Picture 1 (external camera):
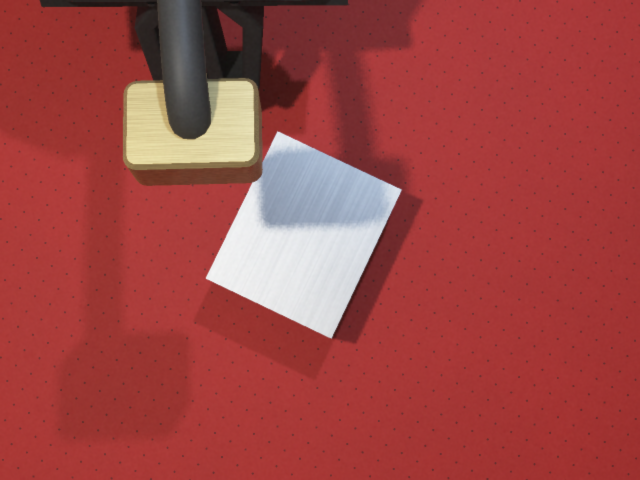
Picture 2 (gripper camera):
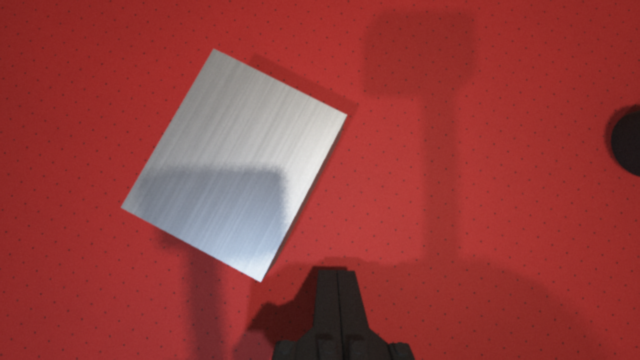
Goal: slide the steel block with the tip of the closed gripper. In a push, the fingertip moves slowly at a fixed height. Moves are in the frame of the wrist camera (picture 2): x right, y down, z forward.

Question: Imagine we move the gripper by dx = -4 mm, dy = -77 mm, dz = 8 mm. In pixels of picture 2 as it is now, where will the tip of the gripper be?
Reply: [326, 132]

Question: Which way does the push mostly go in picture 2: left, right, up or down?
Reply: up

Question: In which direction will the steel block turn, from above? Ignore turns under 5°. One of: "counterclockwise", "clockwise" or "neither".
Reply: counterclockwise

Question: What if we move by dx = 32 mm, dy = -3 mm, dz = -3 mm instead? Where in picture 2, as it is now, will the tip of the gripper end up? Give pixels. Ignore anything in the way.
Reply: [400, 279]

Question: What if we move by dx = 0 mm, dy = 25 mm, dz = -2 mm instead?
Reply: [336, 334]
